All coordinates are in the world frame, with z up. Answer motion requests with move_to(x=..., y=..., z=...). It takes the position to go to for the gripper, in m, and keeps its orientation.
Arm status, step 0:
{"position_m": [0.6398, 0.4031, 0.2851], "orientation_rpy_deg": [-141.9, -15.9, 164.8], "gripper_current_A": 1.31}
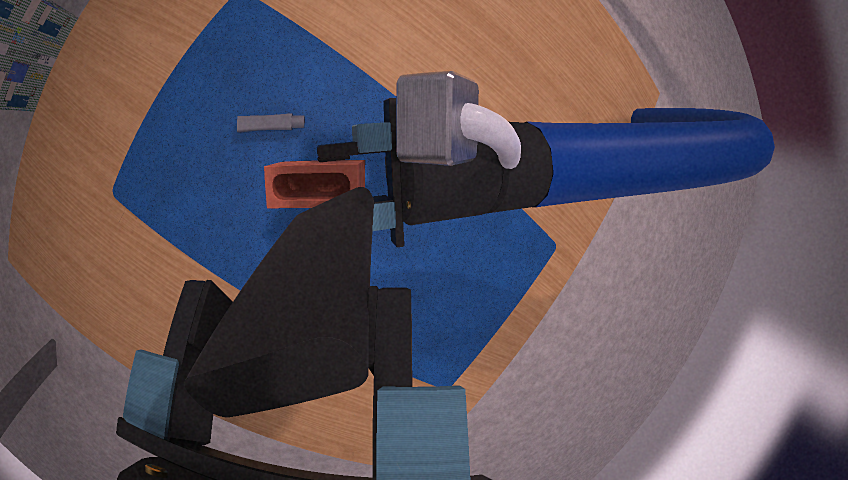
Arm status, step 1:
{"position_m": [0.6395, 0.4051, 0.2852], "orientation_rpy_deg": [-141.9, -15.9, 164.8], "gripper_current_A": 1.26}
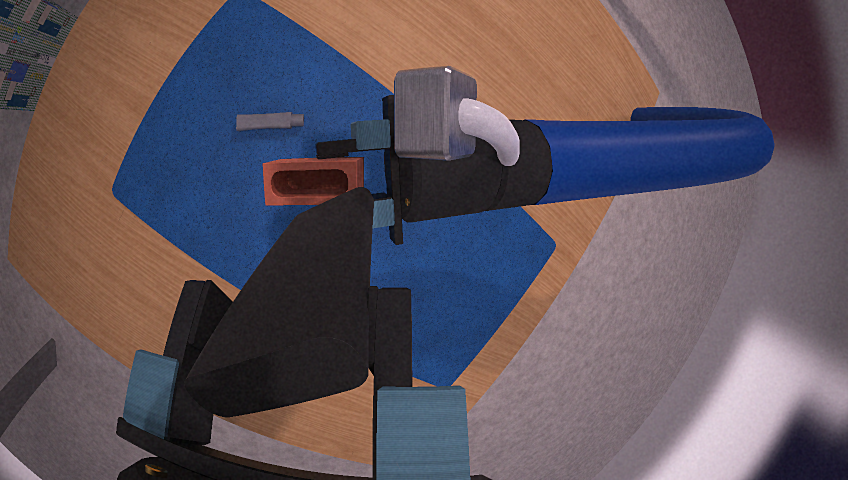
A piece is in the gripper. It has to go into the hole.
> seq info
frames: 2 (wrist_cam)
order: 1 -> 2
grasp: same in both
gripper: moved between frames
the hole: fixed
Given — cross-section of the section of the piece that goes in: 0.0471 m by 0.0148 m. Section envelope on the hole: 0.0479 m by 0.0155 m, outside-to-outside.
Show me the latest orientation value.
[-141.9, -15.9, 164.8]
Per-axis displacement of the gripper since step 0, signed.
[-0.0003, 0.0020, 0.0001]
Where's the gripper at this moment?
[0.6395, 0.4051, 0.2852]
